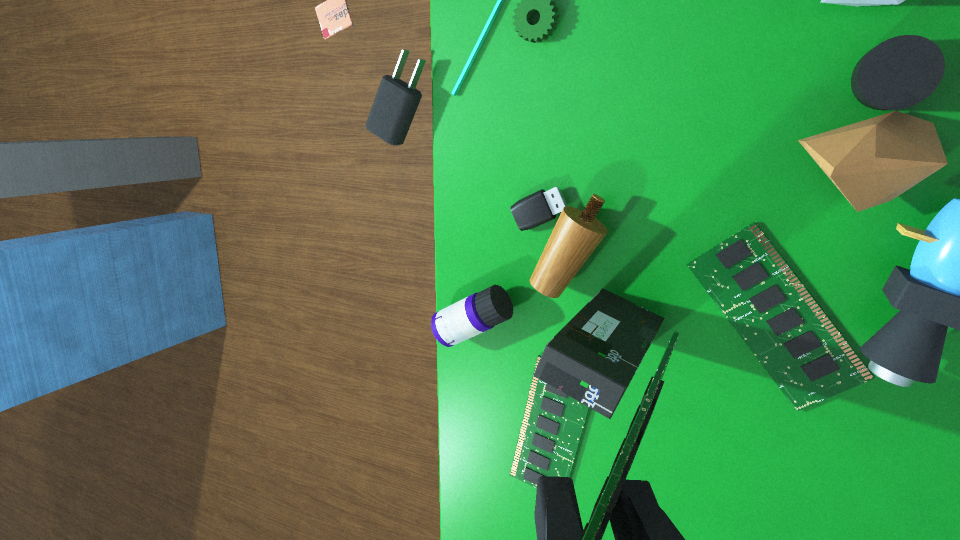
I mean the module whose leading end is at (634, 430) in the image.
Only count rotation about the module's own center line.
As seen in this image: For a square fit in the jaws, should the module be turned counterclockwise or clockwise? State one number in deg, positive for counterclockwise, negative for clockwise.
28
